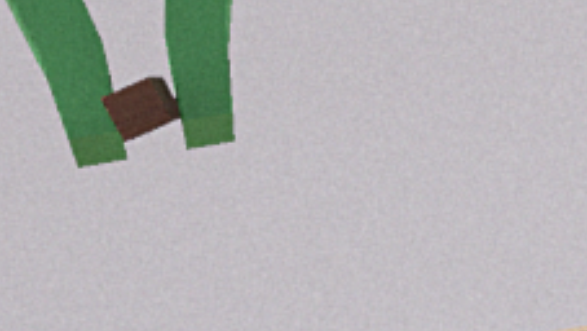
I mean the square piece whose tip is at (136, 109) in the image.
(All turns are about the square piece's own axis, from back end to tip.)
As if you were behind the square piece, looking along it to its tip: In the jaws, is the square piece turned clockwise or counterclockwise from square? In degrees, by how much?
clockwise, 16.2°
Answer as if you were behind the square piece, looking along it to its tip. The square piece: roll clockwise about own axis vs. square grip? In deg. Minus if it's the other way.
16.2
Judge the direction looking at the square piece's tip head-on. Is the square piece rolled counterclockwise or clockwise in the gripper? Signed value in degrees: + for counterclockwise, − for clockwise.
16.2
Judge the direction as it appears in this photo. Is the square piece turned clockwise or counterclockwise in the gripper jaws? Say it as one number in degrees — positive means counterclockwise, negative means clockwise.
16.2
